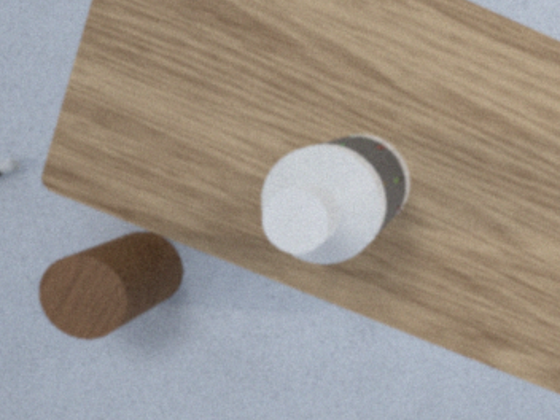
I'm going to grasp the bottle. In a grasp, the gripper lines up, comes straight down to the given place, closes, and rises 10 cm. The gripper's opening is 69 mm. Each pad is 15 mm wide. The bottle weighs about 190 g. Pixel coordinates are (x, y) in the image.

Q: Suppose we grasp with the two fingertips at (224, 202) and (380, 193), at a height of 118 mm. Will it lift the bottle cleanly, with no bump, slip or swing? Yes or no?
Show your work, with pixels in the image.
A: Way in: clear.
The fingers overlap it by 13 mm from their tips.
Width at the pads: 27 mm
Once gripped, the pads press on it head-on.
Weight: about 190 g
Center of mass: (340, 194), 8 mm horizontally from the middle of where it's gripped
The pads can hold that.
Answer: Yes
